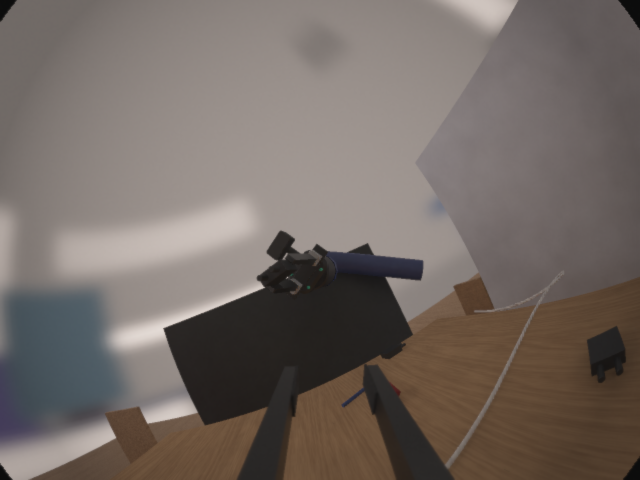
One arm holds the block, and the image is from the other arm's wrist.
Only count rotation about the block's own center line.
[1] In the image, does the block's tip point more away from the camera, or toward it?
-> Toward
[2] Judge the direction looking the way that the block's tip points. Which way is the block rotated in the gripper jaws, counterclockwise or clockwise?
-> Counterclockwise
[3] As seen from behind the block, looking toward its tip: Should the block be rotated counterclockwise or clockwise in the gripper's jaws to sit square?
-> Clockwise
